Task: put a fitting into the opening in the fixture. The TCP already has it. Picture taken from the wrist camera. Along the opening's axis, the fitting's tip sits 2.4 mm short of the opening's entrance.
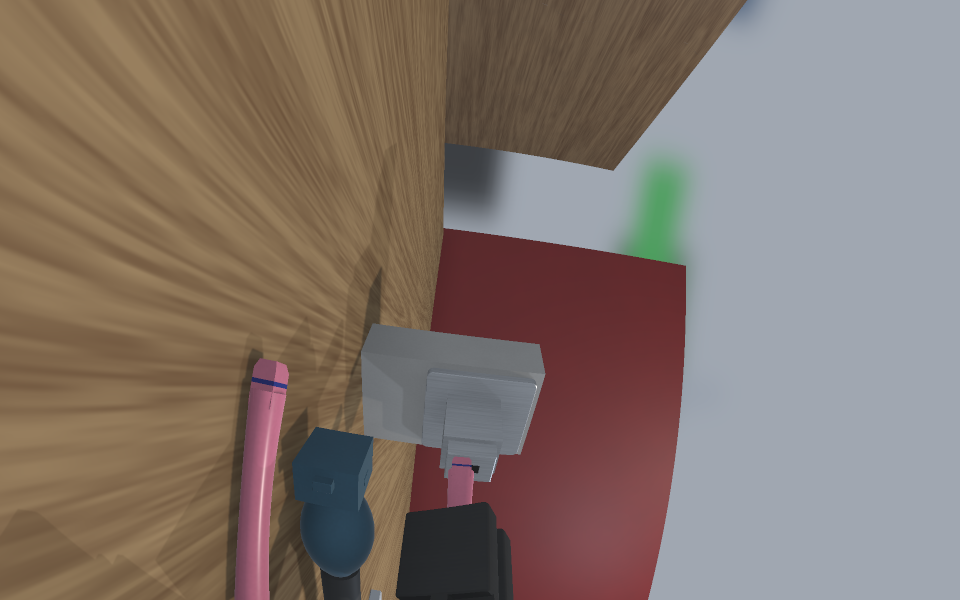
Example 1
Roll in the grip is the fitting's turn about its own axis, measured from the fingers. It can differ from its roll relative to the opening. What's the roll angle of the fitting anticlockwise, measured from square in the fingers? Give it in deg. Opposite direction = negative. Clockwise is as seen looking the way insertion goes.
-23
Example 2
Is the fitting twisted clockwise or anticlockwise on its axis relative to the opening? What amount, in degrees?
anticlockwise, 3 degrees
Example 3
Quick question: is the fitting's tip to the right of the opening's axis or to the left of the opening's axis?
left
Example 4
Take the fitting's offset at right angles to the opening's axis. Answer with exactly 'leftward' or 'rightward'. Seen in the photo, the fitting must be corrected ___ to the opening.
rightward
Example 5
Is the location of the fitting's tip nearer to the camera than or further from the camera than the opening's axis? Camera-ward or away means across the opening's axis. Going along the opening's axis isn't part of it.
nearer
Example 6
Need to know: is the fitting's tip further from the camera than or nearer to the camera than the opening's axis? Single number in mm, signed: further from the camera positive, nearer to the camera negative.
-8.1
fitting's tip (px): (461, 459)
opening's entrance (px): (469, 468)
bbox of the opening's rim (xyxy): [459, 464, 479, 473]
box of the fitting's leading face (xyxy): [454, 456, 469, 463]
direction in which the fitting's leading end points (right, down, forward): [0.02, -0.51, 0.86]
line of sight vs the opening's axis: 52 degrees
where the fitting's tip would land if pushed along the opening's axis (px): (462, 454)
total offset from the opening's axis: 8.7 mm
